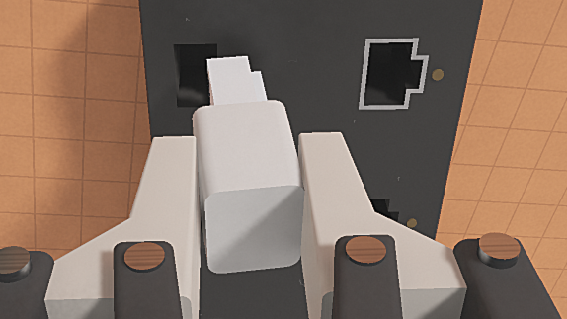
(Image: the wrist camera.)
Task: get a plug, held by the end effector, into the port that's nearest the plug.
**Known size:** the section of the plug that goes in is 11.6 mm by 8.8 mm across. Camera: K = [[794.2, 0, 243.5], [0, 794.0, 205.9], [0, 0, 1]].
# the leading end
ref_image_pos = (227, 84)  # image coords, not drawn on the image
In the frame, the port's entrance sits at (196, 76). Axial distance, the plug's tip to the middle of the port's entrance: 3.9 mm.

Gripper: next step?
Tilt the plug's back end 6.5° to the left and 7.8° nearer to the camera, pivoting on its leading end. Move the plug 5.3 mm to the left and 0.8 mm further from the camera. Then push it straight in.
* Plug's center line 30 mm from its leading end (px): (251, 215)
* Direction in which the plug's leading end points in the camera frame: [-0.13, -0.73, 0.68]
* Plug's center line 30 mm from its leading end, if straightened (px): (228, 194)
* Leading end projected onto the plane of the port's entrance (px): (227, 73)
